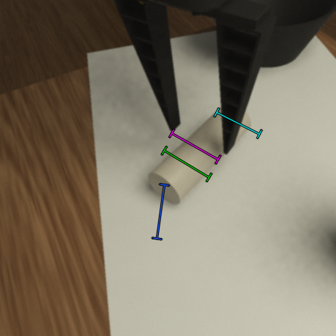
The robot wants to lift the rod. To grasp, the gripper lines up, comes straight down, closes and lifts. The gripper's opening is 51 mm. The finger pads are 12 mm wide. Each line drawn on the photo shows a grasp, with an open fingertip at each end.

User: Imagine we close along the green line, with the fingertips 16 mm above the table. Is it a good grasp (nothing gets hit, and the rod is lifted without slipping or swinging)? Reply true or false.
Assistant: true
